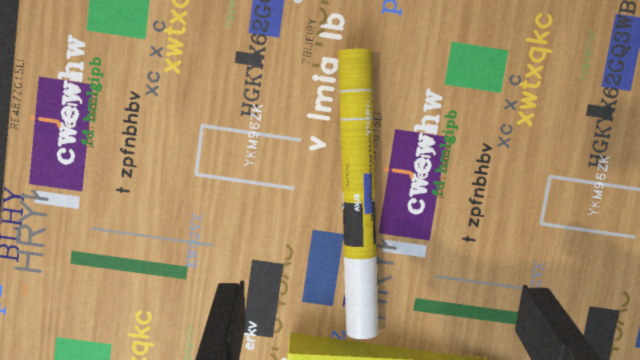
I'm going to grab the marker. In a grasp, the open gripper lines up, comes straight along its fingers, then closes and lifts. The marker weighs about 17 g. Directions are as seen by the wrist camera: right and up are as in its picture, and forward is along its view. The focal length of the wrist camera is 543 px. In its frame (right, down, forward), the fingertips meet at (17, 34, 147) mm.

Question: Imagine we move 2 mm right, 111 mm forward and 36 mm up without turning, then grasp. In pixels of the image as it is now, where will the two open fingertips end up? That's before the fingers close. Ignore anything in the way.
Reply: (282, 174) and (437, 177)

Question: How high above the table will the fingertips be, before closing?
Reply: 16 mm

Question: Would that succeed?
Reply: No.

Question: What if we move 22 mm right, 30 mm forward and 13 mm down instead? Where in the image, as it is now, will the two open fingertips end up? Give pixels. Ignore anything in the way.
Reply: (326, 324) and (553, 327)

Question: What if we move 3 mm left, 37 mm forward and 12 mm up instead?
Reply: (251, 244) and (470, 247)
